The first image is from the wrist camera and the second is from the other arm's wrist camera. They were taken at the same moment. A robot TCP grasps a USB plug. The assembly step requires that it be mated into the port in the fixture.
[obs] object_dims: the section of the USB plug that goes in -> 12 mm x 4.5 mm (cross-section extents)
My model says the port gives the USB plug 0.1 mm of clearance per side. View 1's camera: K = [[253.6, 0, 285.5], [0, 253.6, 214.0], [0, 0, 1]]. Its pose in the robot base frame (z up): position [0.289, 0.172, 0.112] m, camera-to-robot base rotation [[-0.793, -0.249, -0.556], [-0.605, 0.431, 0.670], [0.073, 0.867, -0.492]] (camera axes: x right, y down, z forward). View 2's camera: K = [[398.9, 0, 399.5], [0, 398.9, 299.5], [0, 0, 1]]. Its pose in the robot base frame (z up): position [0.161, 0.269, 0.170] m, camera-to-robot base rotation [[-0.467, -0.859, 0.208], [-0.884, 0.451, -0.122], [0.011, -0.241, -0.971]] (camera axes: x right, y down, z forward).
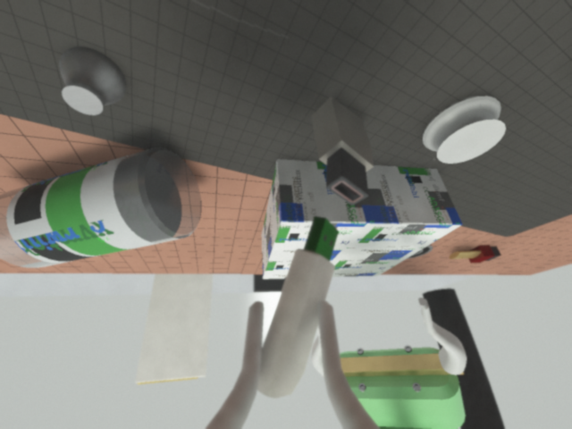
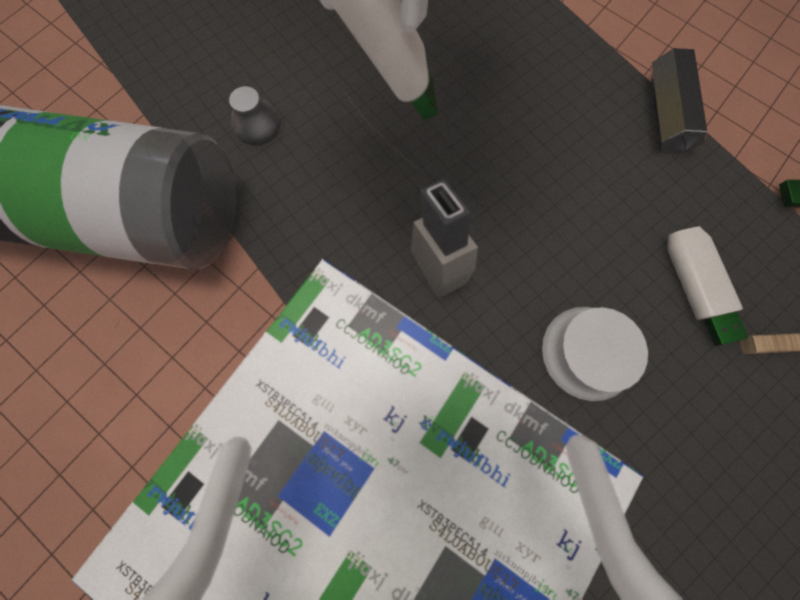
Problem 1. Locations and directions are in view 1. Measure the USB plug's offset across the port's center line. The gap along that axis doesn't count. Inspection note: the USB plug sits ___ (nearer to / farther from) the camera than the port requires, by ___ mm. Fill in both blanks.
Nearer to, 13 mm
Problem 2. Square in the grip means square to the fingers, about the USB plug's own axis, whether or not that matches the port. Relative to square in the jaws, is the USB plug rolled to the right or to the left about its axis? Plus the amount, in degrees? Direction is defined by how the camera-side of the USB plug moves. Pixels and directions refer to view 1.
31 deg left
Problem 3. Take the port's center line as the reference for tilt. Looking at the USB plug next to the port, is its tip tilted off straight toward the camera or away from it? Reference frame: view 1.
Its tip is tilted off toward the camera.
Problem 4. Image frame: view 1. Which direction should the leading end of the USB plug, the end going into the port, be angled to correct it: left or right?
left
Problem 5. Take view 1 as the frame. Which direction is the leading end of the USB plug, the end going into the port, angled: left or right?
right
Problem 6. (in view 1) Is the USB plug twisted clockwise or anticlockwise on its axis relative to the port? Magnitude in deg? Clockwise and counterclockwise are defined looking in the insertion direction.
25 deg clockwise
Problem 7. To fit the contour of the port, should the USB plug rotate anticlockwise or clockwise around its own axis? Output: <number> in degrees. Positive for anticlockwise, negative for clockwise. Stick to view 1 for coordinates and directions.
25
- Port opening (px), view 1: [347, 192]
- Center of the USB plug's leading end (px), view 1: [327, 223]
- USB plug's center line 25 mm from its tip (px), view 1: [303, 297]
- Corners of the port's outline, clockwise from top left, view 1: [333, 187], [341, 182], [361, 196], [352, 201]
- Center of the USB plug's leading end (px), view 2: [428, 100]
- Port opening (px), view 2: [444, 200]
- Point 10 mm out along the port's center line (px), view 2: [444, 178]
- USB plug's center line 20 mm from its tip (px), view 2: [396, 48]
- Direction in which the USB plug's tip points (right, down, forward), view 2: [0.44, 0.19, 0.88]
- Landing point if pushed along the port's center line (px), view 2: [431, 168]
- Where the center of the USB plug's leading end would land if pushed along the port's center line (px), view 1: [328, 170]
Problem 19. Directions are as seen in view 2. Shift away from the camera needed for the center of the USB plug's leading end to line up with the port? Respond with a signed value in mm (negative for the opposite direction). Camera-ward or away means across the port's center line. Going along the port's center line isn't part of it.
-14
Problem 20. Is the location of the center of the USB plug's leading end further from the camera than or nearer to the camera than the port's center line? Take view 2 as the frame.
Further
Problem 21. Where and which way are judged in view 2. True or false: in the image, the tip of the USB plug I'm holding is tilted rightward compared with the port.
True
